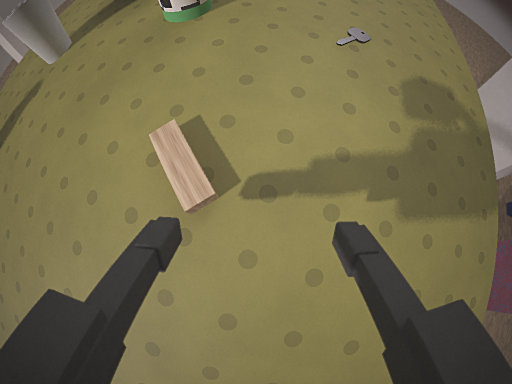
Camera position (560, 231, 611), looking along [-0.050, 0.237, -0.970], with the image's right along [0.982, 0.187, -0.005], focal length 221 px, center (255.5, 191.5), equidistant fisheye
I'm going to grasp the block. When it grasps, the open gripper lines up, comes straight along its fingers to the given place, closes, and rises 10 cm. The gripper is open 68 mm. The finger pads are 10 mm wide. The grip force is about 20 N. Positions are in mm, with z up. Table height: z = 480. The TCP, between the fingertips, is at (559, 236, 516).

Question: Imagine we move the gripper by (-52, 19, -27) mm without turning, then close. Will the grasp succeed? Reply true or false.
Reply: true
